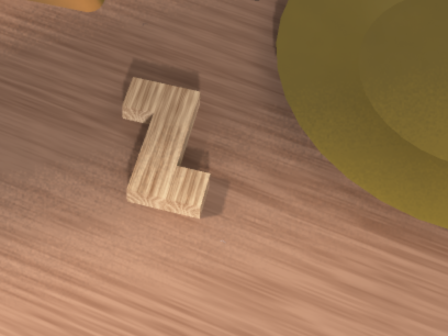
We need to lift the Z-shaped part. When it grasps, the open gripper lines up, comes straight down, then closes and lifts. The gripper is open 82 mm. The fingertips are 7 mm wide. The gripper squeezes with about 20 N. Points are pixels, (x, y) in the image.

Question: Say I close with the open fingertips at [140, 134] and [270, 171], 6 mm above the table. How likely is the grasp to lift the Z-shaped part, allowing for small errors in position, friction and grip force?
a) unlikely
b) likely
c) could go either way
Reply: b
